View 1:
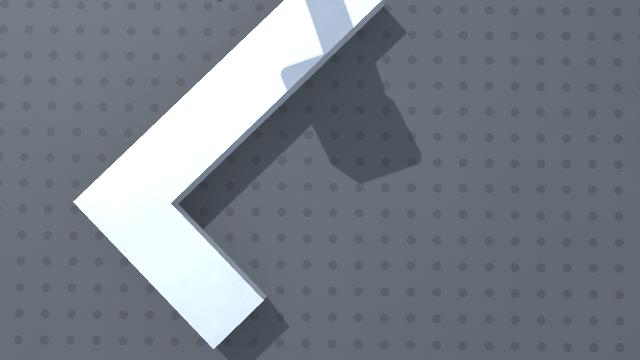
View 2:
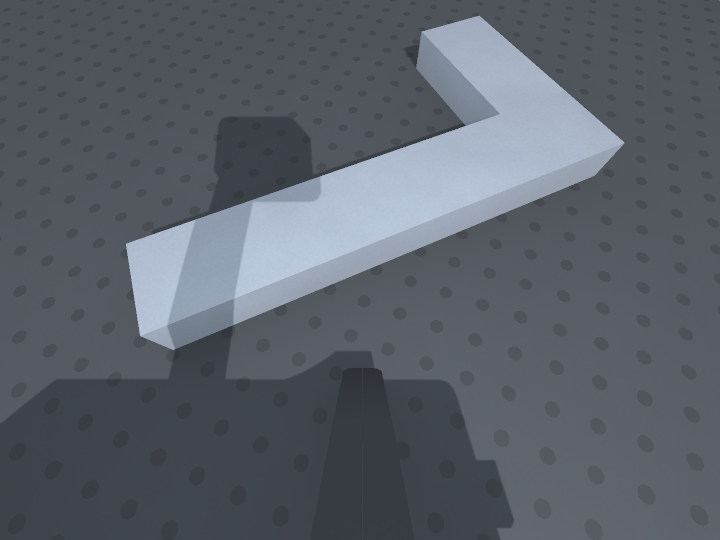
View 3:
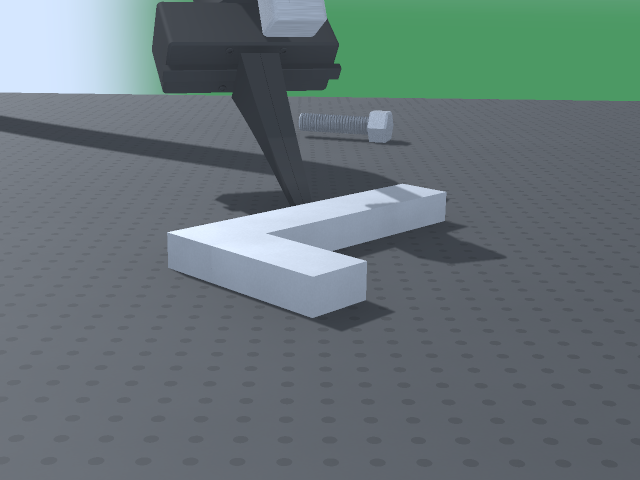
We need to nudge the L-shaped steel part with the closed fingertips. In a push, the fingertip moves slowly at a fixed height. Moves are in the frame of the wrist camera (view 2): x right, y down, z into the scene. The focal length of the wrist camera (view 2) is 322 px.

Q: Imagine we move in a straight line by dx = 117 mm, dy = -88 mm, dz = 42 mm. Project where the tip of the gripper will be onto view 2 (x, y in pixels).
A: (651, 123)

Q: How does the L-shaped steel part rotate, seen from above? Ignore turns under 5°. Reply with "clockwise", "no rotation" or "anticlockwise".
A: no rotation
